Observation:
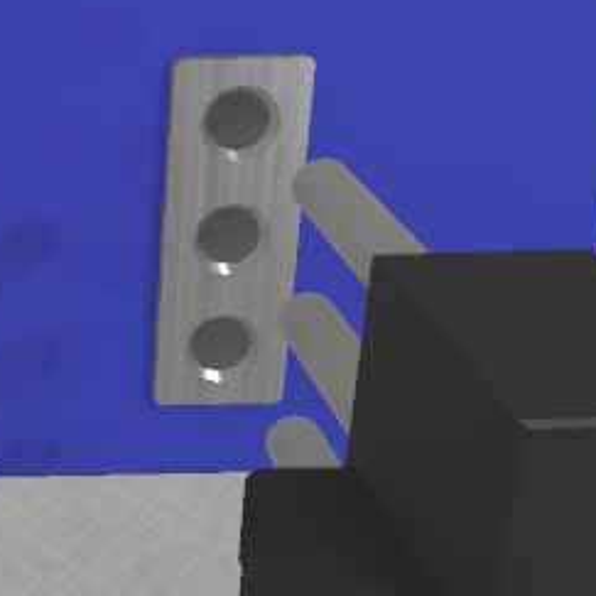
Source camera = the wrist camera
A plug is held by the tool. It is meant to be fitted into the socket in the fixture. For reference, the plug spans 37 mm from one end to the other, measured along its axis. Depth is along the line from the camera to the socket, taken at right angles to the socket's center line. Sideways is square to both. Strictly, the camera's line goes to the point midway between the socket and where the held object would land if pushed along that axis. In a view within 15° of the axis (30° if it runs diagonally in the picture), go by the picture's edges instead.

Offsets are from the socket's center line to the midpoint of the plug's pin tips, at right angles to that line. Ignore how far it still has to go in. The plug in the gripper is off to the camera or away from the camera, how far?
To the camera, 1 mm.
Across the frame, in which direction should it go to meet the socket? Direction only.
left
